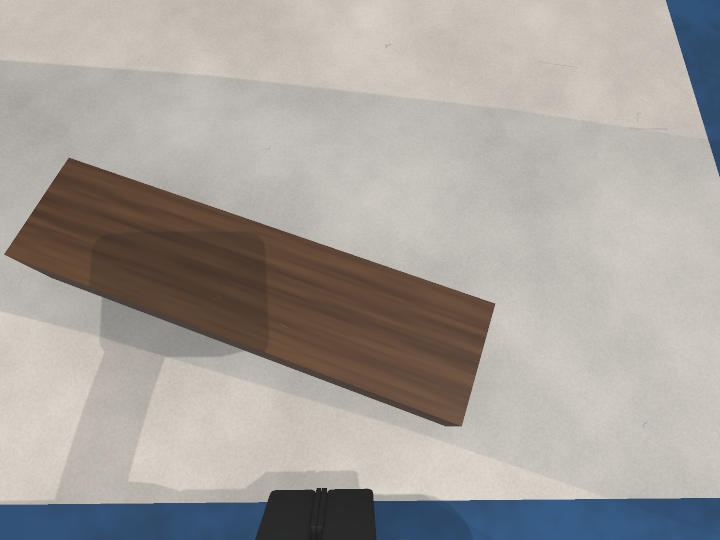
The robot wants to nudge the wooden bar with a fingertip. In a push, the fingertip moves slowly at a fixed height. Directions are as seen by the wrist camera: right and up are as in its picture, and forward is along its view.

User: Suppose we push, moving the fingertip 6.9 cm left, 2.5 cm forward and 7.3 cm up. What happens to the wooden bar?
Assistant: It slides, and turns clockwise by about 15° (seen from above).

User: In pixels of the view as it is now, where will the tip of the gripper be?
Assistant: (123, 248)

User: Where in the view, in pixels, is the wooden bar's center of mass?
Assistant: (254, 289)

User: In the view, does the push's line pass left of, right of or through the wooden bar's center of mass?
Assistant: Left of it

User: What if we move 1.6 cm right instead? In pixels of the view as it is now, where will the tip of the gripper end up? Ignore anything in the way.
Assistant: (377, 503)
